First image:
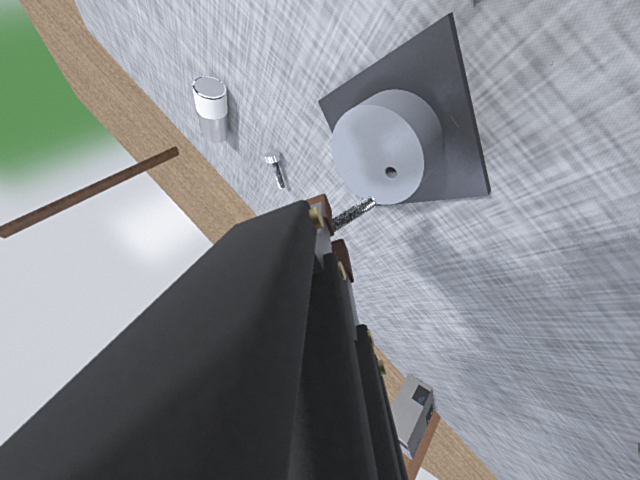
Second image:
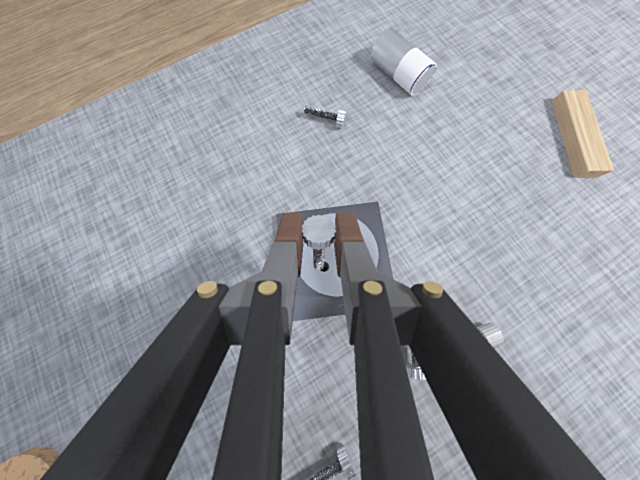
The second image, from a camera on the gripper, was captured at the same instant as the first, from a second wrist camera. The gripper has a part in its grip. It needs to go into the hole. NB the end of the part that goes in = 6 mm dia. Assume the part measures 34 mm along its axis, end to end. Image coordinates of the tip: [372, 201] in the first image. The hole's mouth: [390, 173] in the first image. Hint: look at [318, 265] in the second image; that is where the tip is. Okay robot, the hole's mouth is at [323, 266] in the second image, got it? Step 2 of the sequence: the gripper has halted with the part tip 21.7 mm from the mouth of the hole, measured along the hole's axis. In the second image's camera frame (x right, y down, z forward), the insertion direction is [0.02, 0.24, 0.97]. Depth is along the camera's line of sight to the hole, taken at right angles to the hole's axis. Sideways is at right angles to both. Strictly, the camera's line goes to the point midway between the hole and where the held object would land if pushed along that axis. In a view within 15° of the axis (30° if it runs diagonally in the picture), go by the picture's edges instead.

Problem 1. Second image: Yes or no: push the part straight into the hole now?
No. Tilt the part's tail end 19° toward the bottom of the picture, pivoting on its tip. Shift the part 3.0 mm to the right and 1.7 mm toward the top of the picture. Then slide it straight in.
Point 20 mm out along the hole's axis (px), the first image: [369, 193]
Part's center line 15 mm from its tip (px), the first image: [346, 217]
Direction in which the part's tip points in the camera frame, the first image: [0.83, -0.51, 0.23]
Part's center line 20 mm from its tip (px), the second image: [318, 246]
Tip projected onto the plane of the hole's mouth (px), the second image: [318, 269]
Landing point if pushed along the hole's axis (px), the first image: [395, 178]
